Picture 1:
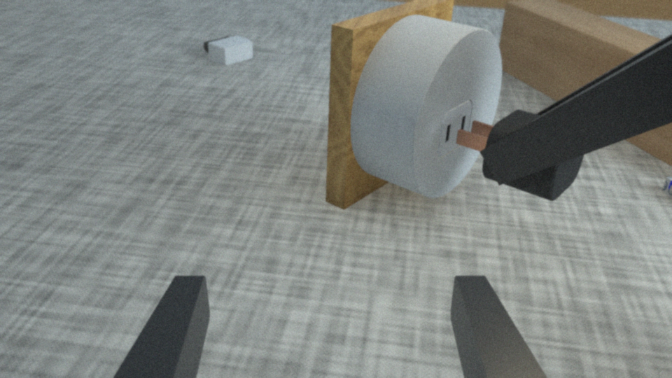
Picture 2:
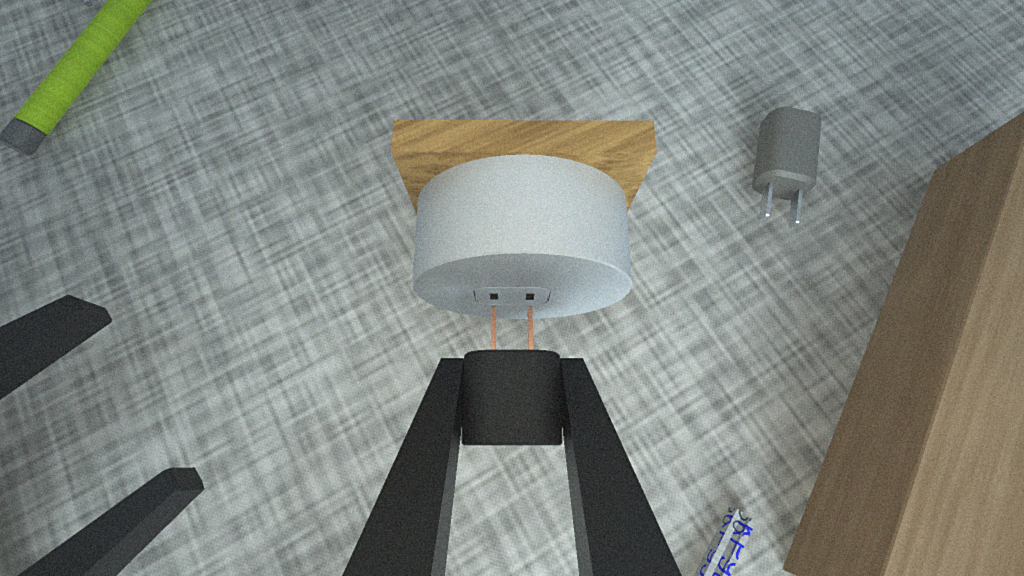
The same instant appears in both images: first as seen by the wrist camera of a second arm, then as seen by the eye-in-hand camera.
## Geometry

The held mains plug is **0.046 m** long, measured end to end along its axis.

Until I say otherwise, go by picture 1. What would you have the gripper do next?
It's lined up and straight, so push it straight in.

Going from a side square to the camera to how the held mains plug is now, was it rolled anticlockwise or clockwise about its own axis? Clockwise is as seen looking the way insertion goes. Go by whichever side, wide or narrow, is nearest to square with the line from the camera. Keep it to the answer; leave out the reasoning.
anticlockwise
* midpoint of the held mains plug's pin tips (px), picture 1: (464, 131)
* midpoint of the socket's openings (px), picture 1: (455, 128)
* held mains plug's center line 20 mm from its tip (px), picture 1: (508, 145)
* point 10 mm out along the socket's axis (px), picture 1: (476, 135)
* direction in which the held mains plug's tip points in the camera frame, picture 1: [-0.77, -0.33, 0.54]
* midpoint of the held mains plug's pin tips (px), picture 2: (511, 308)
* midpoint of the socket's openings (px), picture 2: (512, 296)
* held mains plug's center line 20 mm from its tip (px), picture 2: (511, 365)
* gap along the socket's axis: 4.4 mm
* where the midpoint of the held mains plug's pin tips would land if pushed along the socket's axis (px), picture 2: (512, 296)
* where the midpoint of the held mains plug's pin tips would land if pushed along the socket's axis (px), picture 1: (455, 128)
